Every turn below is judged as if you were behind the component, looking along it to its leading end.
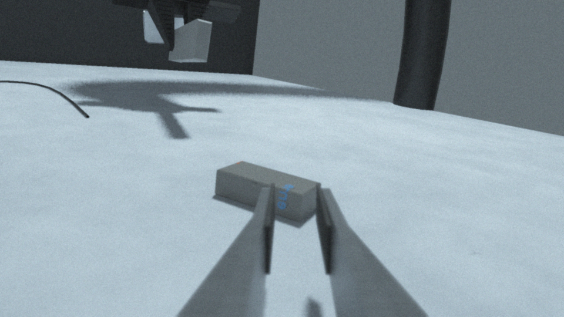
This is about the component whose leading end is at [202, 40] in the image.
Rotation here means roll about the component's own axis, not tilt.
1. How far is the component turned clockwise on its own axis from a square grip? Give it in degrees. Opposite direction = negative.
-5

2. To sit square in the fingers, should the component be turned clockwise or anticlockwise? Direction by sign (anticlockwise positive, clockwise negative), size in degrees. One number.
-5
